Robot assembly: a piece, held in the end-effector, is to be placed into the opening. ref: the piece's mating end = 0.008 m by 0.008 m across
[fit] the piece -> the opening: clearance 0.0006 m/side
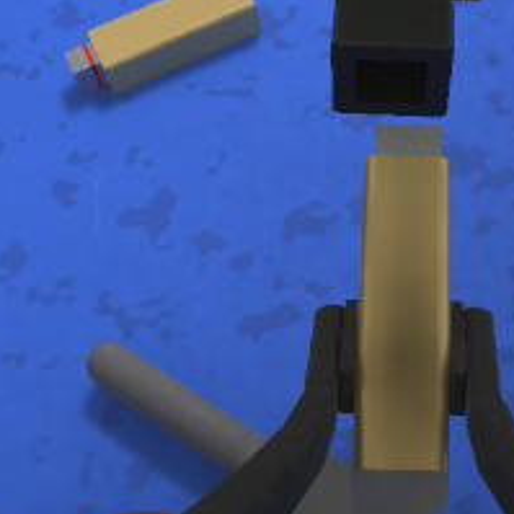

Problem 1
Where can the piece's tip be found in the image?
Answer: (407, 143)

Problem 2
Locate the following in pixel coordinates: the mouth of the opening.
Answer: (390, 82)

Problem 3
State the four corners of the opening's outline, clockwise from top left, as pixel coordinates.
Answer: (355, 59), (428, 62), (424, 104), (355, 101)

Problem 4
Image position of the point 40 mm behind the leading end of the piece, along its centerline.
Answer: (400, 452)

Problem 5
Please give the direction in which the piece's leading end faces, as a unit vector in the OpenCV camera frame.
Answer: [0.03, -0.81, 0.59]

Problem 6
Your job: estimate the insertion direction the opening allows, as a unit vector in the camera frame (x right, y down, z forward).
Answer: [0.04, -0.81, 0.59]

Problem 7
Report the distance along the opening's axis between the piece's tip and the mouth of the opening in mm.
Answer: 11 mm

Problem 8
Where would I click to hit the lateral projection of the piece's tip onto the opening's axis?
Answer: (388, 150)

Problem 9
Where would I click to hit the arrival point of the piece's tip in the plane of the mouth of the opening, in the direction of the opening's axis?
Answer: (409, 74)

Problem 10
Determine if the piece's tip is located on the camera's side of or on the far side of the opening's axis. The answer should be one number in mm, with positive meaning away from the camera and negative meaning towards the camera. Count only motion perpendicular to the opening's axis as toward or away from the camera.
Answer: -2

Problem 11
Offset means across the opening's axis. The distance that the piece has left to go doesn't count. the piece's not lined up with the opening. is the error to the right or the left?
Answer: to the right

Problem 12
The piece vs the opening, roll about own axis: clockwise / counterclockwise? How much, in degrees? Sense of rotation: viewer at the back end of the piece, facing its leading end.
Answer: counterclockwise, 2 degrees
